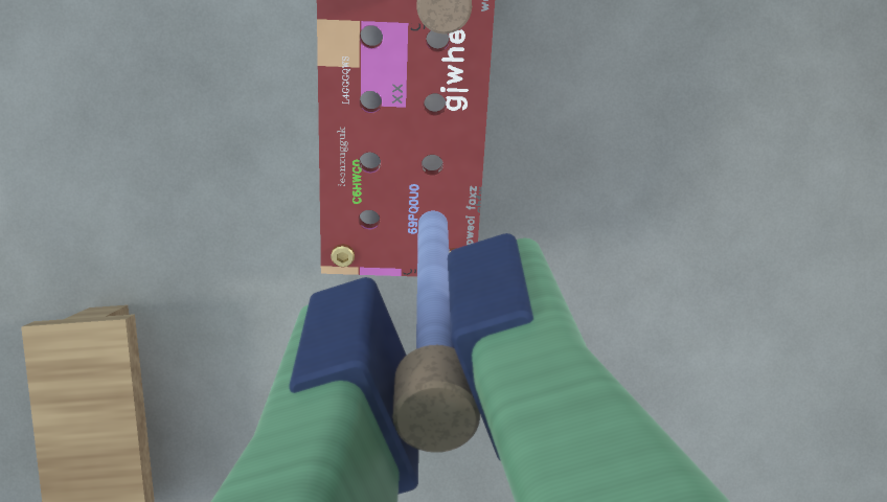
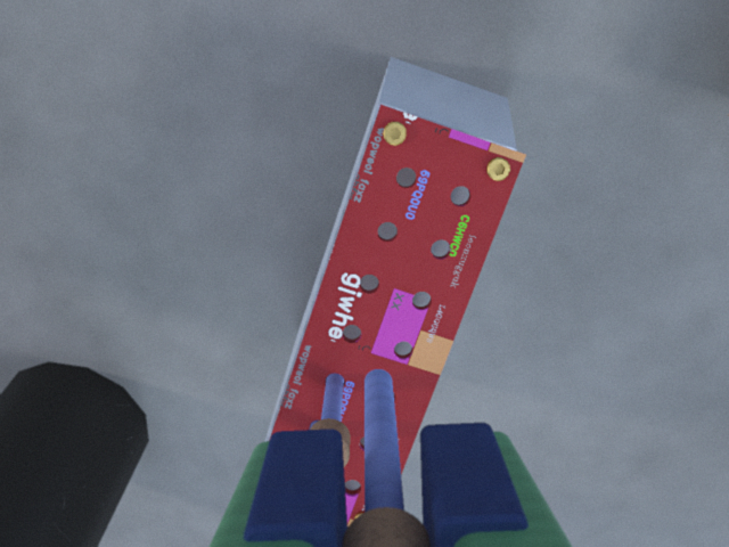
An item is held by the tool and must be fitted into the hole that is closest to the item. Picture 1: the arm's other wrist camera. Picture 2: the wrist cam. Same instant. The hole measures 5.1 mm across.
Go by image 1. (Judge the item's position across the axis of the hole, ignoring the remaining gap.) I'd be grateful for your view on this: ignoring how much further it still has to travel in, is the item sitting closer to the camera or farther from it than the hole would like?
farther

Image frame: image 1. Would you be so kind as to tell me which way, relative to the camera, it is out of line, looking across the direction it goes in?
Away from the camera

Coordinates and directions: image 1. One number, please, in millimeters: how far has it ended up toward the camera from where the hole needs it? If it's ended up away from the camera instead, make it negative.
-0.6 mm

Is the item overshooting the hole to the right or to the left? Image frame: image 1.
left
